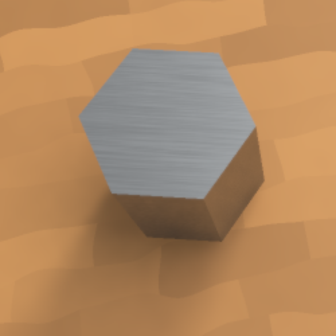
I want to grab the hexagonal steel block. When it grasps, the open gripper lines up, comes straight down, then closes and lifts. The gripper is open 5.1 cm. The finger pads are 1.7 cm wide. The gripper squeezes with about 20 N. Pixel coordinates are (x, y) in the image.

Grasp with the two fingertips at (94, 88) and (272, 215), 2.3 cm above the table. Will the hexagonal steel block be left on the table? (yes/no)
no
